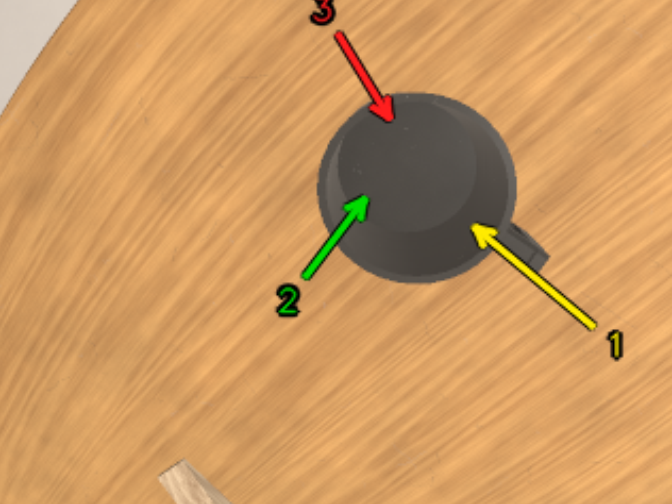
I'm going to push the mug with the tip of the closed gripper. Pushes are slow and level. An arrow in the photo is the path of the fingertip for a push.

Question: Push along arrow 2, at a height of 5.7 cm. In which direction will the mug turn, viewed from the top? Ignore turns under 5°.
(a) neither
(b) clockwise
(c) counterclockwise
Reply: b
